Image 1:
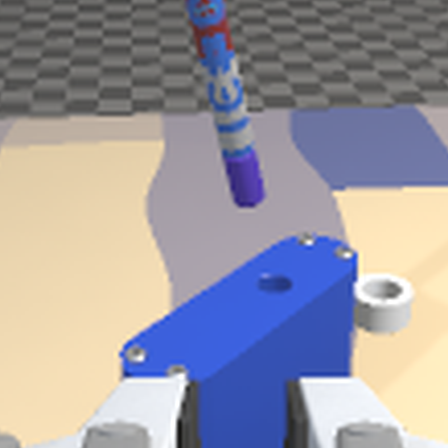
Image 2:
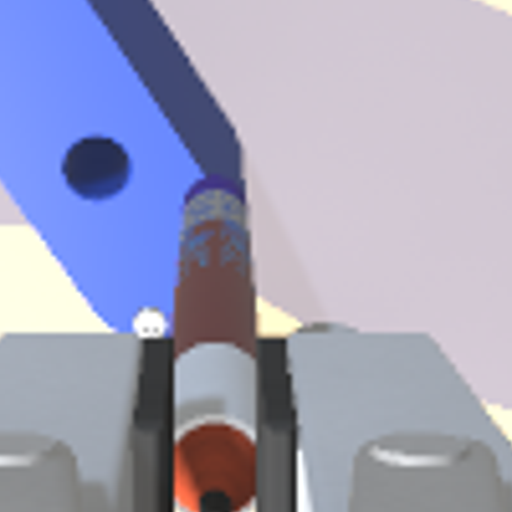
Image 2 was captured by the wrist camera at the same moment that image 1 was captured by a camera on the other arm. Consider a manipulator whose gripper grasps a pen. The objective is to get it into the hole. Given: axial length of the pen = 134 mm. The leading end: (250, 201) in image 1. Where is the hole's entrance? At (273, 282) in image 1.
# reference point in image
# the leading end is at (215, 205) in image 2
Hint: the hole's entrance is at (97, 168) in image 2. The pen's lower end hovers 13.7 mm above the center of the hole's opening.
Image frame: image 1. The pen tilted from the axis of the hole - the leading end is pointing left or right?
Right
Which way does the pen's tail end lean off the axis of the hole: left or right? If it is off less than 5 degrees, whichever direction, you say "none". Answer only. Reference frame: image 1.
Left
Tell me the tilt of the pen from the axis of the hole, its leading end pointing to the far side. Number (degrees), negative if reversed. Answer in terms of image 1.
6
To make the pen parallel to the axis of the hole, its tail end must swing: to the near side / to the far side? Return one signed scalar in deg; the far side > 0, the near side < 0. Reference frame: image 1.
6
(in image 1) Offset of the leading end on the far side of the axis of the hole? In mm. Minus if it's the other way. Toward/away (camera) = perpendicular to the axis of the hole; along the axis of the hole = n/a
13.1
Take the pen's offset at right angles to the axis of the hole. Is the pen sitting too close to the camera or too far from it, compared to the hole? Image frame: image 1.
Too far
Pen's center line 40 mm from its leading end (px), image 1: (211, 32)
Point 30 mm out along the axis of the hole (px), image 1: (277, 157)
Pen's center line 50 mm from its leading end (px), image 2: (215, 279)
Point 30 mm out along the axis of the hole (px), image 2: (88, 263)
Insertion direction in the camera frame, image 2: [-0.01, -0.43, 0.90]
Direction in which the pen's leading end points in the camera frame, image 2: [0.00, -0.22, 0.98]
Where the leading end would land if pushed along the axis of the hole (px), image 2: (213, 165)
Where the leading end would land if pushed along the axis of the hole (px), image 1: (249, 254)
